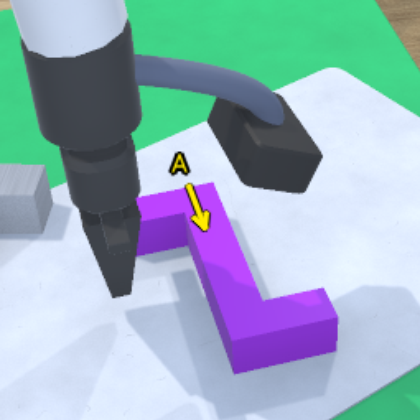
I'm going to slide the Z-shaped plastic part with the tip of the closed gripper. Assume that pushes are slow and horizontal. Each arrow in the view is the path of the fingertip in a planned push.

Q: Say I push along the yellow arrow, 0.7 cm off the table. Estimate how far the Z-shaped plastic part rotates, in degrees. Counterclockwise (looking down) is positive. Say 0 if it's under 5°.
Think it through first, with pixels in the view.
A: The push goes from (188, 186) to (204, 227).
In the view, it goes mostly down.
The center of mass is at (222, 271). Projected to the push's height, it's at (223, 279).
The push's line passes through the center of mass.
Pushing down, through the center of mass, slides it with almost no turn.
Answer: 0
